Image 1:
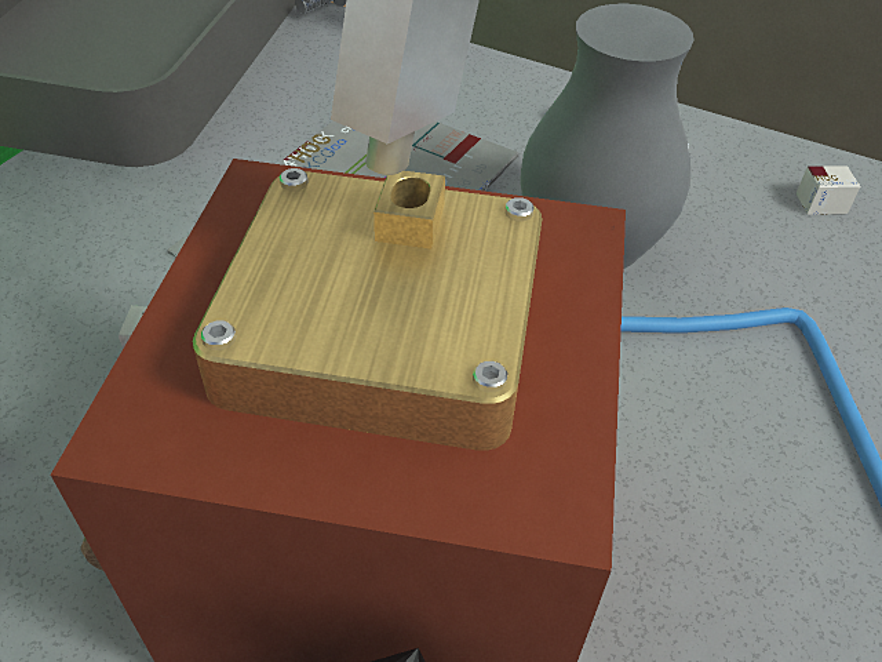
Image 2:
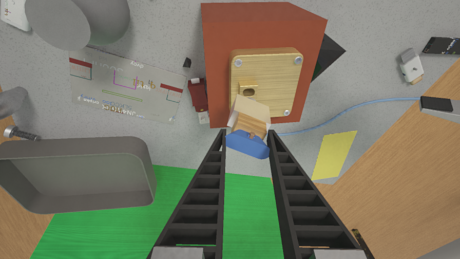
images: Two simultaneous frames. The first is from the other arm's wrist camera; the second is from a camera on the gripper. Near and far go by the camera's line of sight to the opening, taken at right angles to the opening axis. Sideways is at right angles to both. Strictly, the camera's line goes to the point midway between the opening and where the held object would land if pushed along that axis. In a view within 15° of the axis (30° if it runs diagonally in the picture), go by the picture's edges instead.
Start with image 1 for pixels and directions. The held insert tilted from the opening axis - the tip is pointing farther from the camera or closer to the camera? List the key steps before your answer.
If it were straight, the held insert would be seen about 54° from end-on
It's seen about 66° from end-on
Its tail end leans 66 - 54 = 12° farther from the camera, so its tip points closer to the camera
Answer: closer
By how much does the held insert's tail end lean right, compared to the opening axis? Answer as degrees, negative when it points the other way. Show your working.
Tip at (386, 165)
30 mm back along its center line: (412, 23)
If it were straight, that would be at (383, 33)
The difference has a component of 28.3 px right
At about 5.25 px/mm, that's 28.3 / 5.25 = 5.4 mm
Its tail end leans asin(5.4 / 30) = 10° that way, so its tip points left
Answer: 10
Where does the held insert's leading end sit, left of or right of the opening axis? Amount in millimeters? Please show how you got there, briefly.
Tip at (386, 165), opening at (410, 192)
Gap along the axis ≈ 6.5 mm
Pushed straight in, it lands at (387, 189)
Its miss has a component of 23.2 px left
Scale that way ≈ 4.57 px/mm
Offset = 23.2 / 4.57 = 5.1 mm
Answer: left, 5.1 mm
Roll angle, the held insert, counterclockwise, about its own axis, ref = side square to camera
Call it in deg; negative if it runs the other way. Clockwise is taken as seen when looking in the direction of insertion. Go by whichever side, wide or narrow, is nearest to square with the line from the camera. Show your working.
Across its tip, its midline runs from (372, 159) to (401, 171)
Square to the camera, that would run from (369, 161) to (403, 168)
So it's rolled about 28° clockwise
Answer: -28
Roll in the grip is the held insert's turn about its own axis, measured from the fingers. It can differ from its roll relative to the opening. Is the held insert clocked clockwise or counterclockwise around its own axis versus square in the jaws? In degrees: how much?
clockwise, 21°
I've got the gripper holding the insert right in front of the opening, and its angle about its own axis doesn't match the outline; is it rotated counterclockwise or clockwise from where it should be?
It's rotated 21° clockwise from where it should be.
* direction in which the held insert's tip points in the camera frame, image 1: [-0.20, 0.80, 0.57]
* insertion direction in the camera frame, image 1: [-0.03, 0.68, 0.74]
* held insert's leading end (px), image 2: (250, 101)
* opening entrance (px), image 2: (248, 92)
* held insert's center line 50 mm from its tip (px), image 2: (248, 132)
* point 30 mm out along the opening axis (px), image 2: (256, 112)
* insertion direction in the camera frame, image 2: [-0.12, -0.63, 0.77]
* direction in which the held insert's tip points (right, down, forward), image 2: [0.11, -0.52, 0.85]
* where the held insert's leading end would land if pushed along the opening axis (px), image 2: (248, 97)
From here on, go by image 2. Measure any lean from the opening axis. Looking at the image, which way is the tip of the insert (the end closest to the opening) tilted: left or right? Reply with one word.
right
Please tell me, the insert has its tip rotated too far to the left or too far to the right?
Too far to the right.
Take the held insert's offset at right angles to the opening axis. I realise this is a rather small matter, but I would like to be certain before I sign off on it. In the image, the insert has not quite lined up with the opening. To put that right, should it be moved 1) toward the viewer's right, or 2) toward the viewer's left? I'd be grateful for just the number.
1
